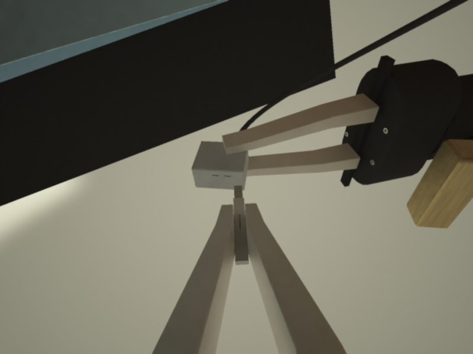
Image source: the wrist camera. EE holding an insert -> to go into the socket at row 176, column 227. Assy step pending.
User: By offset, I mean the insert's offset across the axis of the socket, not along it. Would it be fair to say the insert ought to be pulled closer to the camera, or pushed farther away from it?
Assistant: pushed

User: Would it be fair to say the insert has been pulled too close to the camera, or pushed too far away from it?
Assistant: pulled

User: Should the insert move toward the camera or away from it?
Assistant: away

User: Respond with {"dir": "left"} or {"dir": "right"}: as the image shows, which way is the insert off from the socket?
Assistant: {"dir": "right"}

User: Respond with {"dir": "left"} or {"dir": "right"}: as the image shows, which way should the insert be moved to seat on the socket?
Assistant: {"dir": "left"}

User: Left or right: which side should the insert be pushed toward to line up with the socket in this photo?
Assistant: left

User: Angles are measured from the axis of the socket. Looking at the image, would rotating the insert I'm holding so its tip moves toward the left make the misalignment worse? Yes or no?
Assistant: Yes

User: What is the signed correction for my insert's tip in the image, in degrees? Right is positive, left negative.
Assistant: 8°

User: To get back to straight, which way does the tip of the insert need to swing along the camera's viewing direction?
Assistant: Toward the camera

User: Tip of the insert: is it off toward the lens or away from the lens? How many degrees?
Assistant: Away from the lens, 8°
